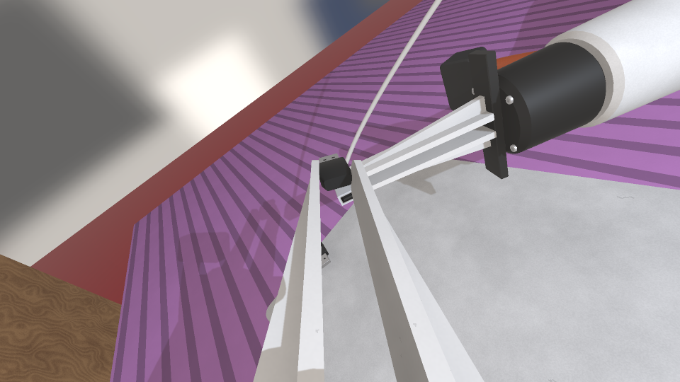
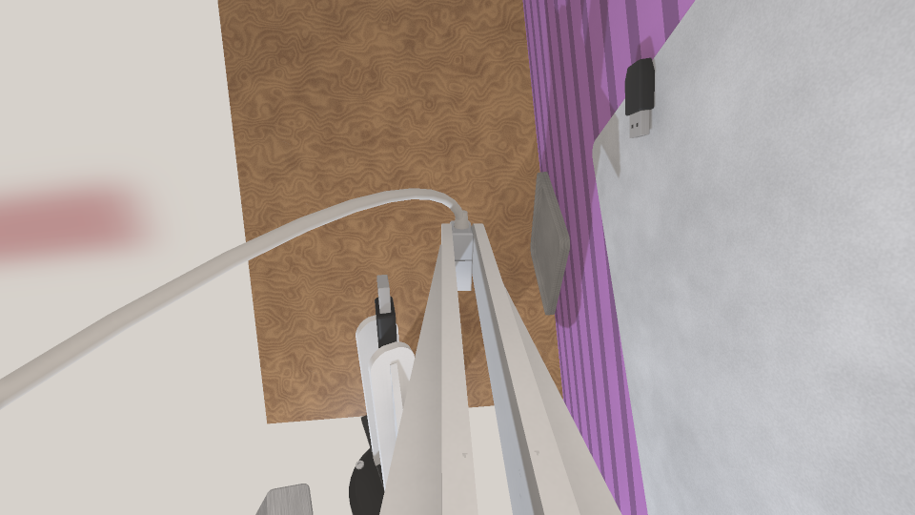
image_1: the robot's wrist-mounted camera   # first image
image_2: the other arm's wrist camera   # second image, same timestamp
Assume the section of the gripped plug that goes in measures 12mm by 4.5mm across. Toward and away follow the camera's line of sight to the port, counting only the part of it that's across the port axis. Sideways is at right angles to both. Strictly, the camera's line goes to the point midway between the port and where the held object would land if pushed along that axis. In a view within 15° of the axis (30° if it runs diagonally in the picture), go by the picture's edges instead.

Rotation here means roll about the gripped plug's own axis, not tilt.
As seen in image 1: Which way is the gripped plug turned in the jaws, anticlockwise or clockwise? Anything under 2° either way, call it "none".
Anticlockwise
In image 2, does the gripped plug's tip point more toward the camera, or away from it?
Toward
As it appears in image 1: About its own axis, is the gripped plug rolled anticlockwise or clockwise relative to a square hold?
Anticlockwise
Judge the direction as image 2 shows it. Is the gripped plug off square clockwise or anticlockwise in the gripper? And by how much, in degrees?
Clockwise, 14.1°
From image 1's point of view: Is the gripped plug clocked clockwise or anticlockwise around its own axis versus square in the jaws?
Anticlockwise
